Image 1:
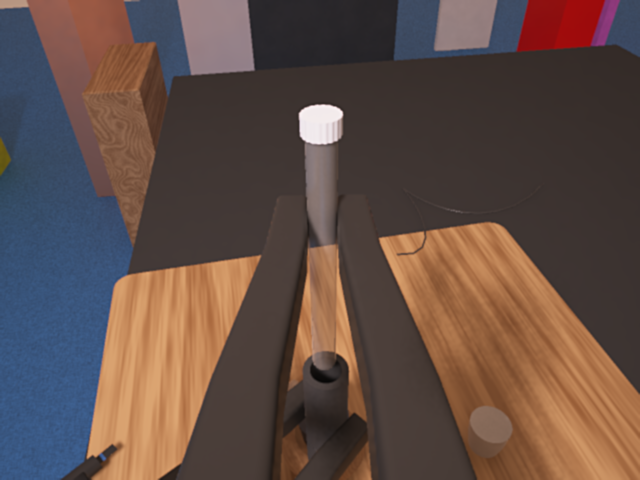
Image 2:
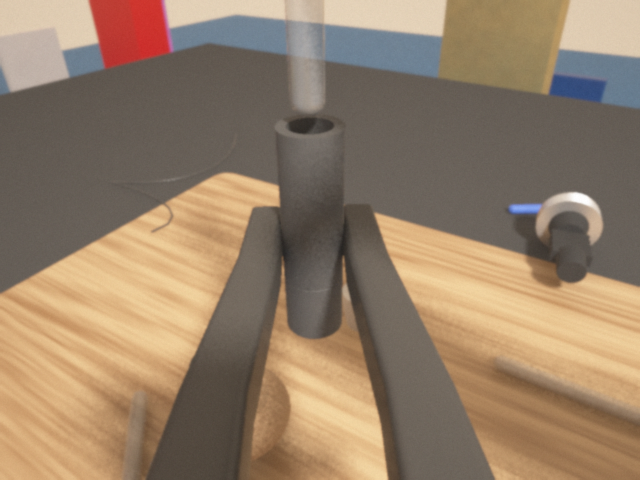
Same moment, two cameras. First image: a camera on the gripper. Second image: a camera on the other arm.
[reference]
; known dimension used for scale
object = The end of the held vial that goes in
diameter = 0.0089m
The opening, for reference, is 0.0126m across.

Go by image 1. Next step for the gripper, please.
It's lined up and straight, so guide it straight in.
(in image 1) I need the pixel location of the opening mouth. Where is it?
(325, 369)
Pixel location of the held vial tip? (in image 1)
(324, 365)
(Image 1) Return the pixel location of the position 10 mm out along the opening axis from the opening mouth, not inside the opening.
(325, 353)
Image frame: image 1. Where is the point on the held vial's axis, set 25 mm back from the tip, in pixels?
(323, 321)
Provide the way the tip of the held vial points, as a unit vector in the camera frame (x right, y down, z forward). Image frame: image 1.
[0.02, 0.77, 0.63]
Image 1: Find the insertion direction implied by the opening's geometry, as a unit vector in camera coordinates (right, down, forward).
[0.02, 0.77, 0.64]
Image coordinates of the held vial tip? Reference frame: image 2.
(308, 115)
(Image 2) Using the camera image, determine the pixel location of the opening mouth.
(310, 125)
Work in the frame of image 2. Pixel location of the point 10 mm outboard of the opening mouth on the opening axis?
(309, 86)
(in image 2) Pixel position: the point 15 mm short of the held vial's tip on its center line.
(305, 53)
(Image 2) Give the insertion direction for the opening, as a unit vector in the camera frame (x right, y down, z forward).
[0.02, 0.84, 0.55]
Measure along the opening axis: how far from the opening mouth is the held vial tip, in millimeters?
3 mm
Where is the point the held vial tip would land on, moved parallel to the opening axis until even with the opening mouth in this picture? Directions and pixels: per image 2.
(308, 126)
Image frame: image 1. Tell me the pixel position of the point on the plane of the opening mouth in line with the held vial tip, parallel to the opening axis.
(324, 369)
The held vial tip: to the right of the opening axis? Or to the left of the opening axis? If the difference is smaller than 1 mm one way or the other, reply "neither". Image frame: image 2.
neither
